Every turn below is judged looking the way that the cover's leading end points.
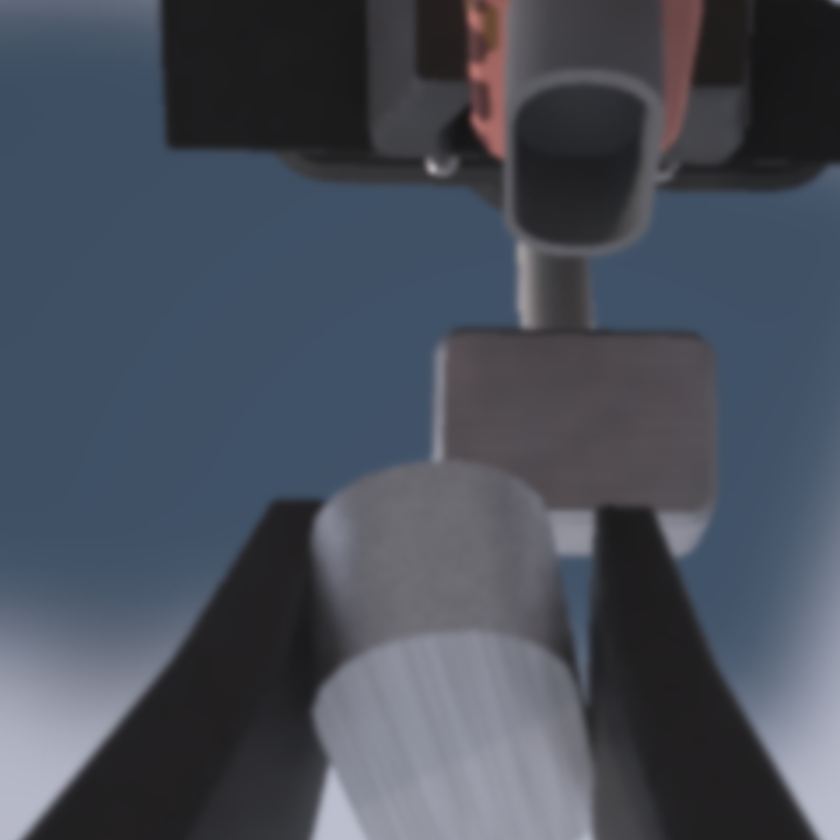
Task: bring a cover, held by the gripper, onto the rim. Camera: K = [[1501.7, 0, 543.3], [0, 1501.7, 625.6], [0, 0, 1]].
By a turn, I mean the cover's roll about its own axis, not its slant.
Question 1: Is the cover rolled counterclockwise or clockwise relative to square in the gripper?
counterclockwise
